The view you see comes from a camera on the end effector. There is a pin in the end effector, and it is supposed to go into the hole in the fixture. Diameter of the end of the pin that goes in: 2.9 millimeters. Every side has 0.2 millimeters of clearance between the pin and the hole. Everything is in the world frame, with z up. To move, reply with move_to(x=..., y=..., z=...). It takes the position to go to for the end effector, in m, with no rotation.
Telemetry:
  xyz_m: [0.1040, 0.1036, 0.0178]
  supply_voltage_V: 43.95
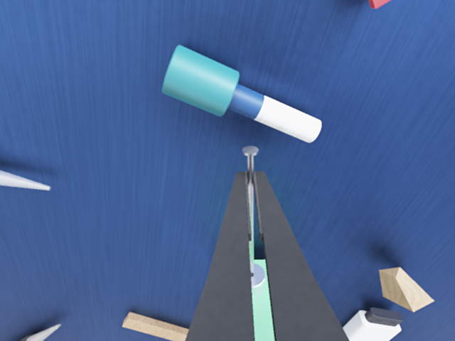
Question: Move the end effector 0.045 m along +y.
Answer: move_to(x=0.1040, y=0.1486, z=0.0178)
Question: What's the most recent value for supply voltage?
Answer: 43.95 V
